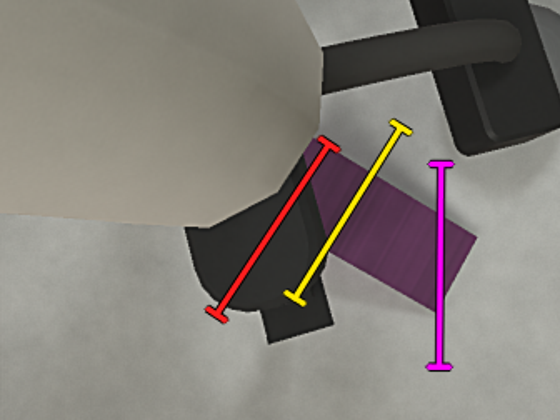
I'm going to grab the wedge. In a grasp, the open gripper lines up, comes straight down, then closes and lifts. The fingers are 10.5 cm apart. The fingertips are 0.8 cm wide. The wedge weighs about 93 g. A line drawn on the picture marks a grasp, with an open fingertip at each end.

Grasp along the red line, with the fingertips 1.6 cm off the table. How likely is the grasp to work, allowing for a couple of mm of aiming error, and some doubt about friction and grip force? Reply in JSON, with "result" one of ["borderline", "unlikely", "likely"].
{"result": "likely"}
